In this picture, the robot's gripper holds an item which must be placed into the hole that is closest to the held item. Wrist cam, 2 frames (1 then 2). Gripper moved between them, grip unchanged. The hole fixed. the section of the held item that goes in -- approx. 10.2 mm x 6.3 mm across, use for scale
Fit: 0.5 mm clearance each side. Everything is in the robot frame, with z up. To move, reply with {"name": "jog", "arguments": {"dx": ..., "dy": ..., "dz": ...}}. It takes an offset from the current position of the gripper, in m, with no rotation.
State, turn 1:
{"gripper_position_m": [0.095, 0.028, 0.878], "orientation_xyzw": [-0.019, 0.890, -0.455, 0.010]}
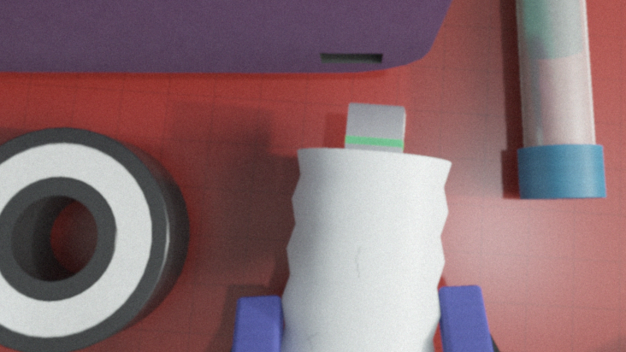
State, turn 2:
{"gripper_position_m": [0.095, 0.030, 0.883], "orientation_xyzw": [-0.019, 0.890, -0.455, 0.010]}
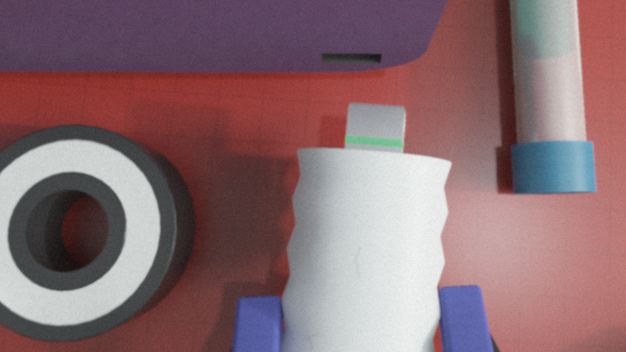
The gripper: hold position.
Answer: {"name": "jog", "arguments": {"dx": 0.000, "dy": 0.000, "dz": 0.000}}
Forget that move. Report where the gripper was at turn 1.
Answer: [0.095, 0.028, 0.878]
